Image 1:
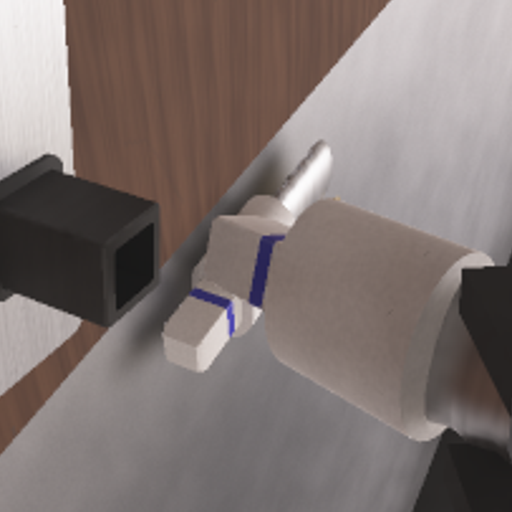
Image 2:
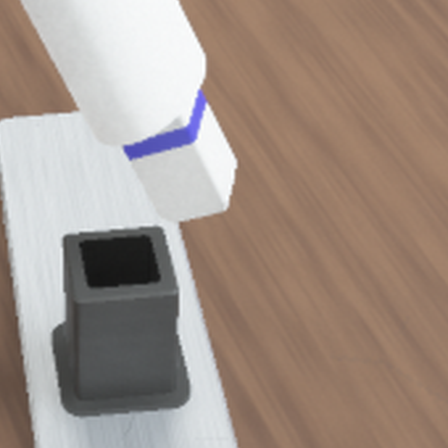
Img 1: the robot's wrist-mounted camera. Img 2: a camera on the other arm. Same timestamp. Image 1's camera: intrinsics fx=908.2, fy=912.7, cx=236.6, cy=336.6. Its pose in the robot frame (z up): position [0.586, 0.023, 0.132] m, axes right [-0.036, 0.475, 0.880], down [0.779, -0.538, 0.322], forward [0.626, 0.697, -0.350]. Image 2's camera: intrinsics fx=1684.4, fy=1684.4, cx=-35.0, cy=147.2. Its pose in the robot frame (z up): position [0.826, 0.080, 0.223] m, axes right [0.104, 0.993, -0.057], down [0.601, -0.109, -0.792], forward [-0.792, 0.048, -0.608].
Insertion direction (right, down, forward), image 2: [0.06, 0.79, 0.61]
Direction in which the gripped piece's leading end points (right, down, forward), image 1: [-0.62, -0.36, 0.70]
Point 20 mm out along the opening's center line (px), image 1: (262, 311)
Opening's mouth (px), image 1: (135, 266)
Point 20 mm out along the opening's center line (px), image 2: (119, 143)
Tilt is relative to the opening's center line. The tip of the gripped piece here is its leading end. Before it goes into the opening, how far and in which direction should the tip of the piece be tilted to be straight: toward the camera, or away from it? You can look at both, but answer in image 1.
25° toward the camera
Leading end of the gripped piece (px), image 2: (203, 199)
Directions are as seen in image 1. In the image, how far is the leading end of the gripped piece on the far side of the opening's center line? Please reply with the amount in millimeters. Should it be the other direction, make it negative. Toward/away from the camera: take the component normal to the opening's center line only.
8.6
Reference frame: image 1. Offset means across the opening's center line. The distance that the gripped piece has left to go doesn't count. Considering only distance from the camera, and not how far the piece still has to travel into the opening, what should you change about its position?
Move it closer to the camera
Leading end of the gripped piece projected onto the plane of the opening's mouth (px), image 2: (201, 250)
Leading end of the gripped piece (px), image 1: (229, 245)
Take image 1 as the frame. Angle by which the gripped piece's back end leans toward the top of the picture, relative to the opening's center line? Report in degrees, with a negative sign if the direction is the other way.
-6
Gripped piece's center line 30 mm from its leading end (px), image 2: (106, 12)
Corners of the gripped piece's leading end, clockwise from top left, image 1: (212, 218), (254, 218), (245, 270), (203, 271)
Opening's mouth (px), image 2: (119, 261)
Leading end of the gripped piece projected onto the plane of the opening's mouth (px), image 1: (176, 227)
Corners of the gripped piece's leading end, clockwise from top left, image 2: (180, 188), (234, 174), (226, 210), (171, 224)
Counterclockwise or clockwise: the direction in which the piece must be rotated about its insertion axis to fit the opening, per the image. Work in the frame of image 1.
counterclockwise
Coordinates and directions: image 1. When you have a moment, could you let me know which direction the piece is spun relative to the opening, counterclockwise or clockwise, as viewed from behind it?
Clockwise
